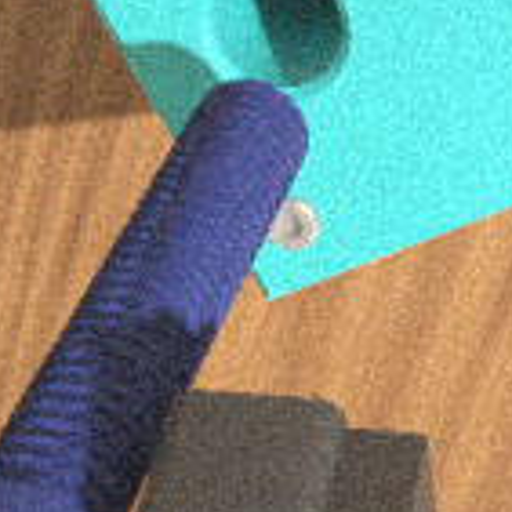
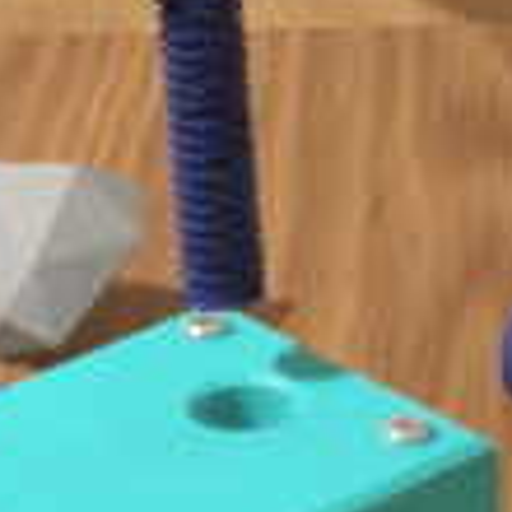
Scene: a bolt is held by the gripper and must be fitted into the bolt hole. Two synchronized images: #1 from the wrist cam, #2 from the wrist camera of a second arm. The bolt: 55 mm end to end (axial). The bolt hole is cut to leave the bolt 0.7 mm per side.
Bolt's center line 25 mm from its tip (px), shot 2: (202, 32)

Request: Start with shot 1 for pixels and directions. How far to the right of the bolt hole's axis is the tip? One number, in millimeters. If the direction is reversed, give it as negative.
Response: 0.2
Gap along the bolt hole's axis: 8.7 mm
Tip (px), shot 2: (224, 297)
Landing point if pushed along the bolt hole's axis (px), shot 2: (231, 383)

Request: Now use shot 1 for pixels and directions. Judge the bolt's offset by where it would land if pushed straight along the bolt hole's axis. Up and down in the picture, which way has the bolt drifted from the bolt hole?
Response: Down

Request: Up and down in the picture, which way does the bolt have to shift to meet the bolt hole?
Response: Up

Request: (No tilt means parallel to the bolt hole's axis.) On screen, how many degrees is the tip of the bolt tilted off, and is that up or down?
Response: 5.5°, up

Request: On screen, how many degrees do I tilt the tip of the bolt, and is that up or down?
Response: 5.5°, down
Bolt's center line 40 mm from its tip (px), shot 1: (61, 478)
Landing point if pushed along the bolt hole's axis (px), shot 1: (283, 82)
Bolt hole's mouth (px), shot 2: (245, 402)
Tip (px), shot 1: (253, 128)
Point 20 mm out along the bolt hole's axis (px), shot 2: (229, 201)
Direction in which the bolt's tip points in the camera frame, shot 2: [0.09, 0.94, 0.33]
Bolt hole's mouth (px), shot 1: (274, 28)
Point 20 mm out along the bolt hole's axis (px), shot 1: (198, 134)
